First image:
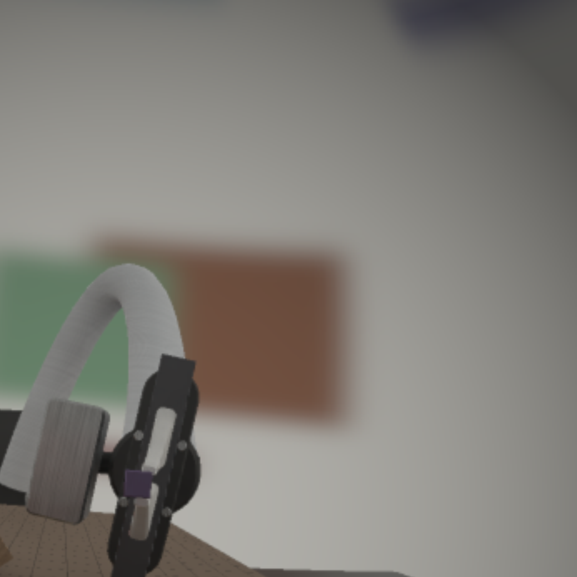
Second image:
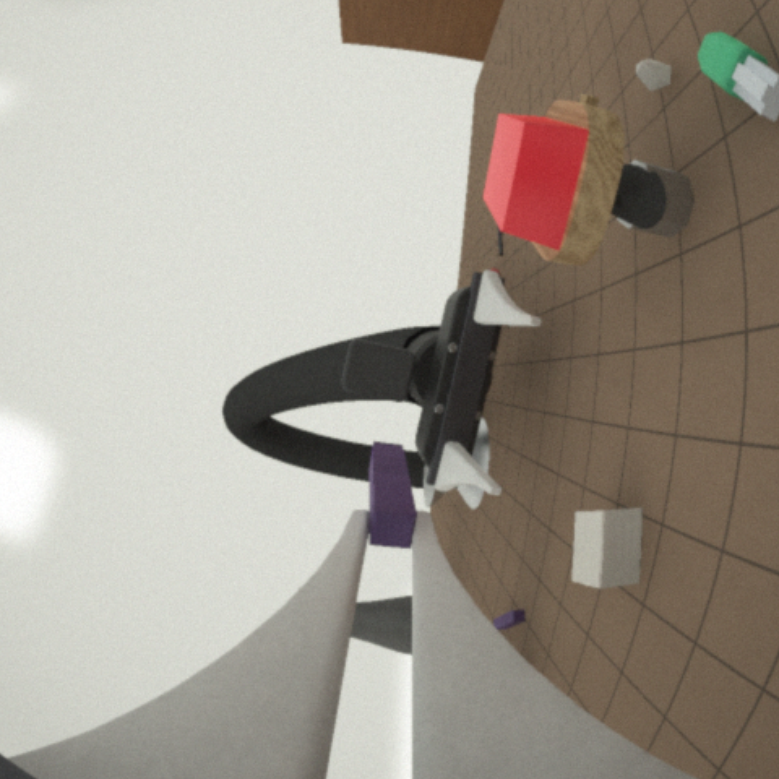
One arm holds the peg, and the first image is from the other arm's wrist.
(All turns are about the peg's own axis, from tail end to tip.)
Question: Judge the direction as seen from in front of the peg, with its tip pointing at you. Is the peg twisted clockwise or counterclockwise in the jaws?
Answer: Counterclockwise
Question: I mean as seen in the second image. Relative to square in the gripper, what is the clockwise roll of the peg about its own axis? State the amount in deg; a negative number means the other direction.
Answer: 9
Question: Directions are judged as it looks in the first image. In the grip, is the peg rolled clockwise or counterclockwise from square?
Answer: Counterclockwise
